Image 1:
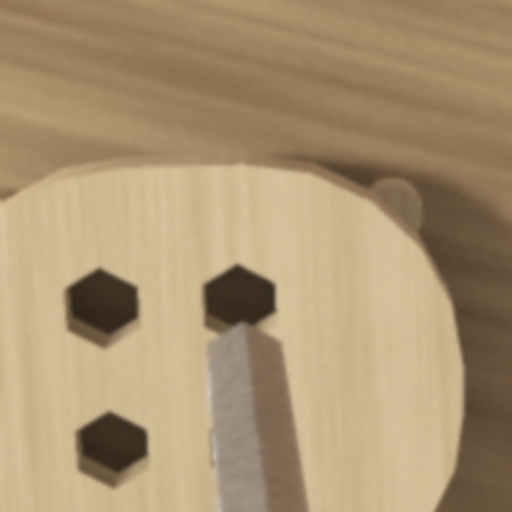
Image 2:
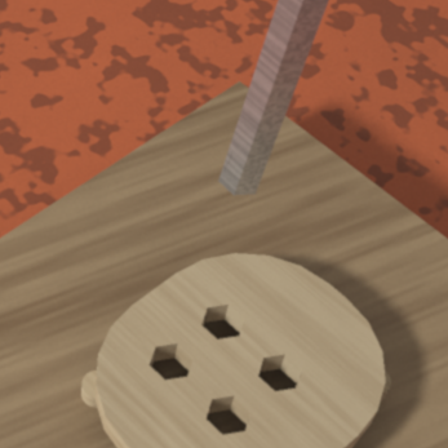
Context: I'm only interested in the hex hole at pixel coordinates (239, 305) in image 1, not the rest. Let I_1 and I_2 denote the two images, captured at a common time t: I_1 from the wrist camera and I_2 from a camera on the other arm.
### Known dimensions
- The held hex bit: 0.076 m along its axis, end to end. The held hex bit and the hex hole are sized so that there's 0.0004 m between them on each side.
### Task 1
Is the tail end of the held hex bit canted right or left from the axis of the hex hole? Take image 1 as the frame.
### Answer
right

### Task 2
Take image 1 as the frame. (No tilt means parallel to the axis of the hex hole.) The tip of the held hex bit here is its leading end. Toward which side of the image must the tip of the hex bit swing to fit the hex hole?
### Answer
Right

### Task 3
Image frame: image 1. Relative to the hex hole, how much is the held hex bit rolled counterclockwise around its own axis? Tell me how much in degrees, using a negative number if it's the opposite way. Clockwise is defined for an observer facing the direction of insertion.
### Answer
-1

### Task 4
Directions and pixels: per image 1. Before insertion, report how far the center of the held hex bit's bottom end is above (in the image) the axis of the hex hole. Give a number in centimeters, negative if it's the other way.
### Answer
0.4

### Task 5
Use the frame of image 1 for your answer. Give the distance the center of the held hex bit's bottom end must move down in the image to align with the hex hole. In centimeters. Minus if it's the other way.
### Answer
0.4

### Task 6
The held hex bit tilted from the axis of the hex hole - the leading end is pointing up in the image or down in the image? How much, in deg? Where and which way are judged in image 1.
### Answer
3° up

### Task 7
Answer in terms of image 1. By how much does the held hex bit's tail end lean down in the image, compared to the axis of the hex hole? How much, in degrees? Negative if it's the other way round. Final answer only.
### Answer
3
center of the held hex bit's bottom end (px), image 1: x=244, y=361
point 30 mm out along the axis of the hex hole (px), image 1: x=227, y=416
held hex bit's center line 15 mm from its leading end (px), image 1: x=253, y=437
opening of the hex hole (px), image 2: x=223, y=321
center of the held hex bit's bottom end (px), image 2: x=239, y=181
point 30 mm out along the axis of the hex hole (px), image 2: x=253, y=199
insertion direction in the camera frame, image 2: [-0.02, 0.56, 0.83]
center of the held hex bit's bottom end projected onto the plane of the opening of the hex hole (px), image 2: x=212, y=301
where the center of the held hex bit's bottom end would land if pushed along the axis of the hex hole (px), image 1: x=254, y=259

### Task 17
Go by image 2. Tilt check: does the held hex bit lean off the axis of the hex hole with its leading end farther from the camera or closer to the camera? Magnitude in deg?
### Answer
1° closer

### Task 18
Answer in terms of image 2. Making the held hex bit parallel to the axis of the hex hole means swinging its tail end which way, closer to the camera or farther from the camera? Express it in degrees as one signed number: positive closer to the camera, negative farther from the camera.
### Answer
1
